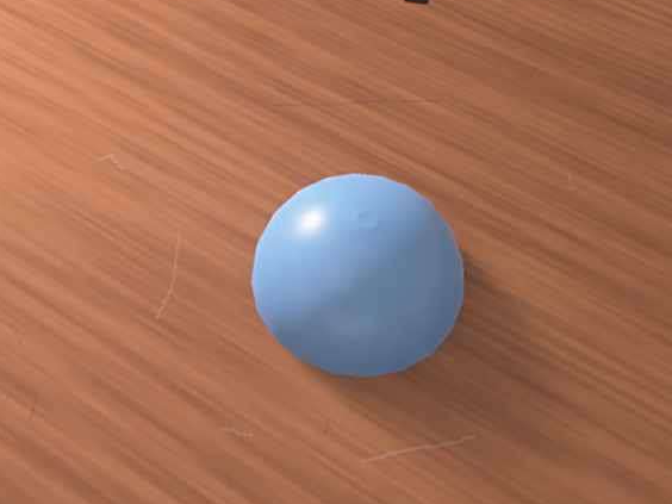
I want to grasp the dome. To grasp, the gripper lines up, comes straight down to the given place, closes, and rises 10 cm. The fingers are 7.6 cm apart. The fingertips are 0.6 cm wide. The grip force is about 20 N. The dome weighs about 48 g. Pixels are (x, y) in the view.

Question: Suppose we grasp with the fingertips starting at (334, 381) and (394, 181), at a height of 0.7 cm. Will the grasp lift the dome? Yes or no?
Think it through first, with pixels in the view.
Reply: Way in: clear.
The fingers overlap it by 2.6 cm from their tips.
Width at the pads: 6.5 cm
Once gripped, the pads press on it about 15° from head-on.
Weight: about 48 g
Center of mass: (360, 258), 0.3 cm horizontally from the middle of where it's gripped
The pads can hold that.
Answer: Yes
